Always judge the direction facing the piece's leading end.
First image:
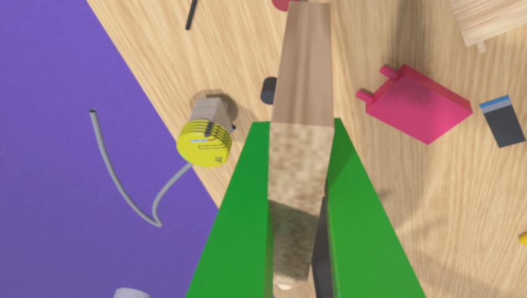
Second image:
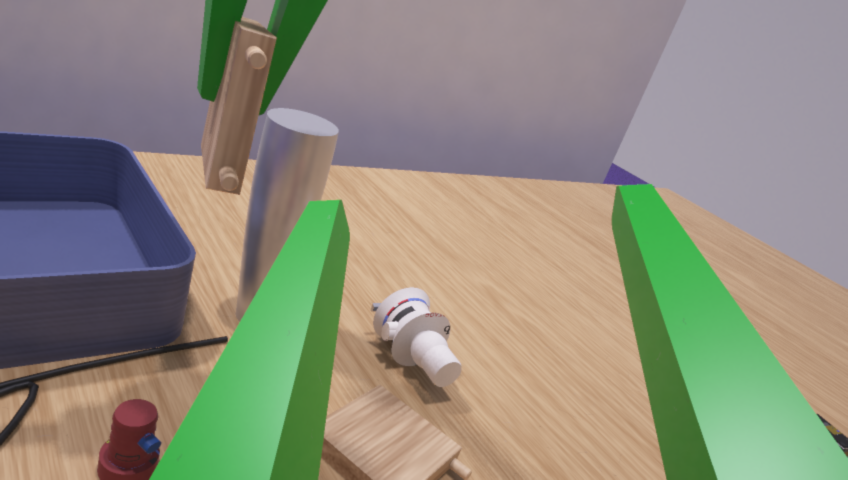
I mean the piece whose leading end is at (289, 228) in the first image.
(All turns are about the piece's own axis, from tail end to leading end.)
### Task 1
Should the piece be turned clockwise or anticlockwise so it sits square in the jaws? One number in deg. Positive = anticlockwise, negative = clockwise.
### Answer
-4.1
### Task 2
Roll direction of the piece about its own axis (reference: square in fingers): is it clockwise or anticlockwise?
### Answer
anticlockwise
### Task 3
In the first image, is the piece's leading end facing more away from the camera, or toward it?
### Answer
away
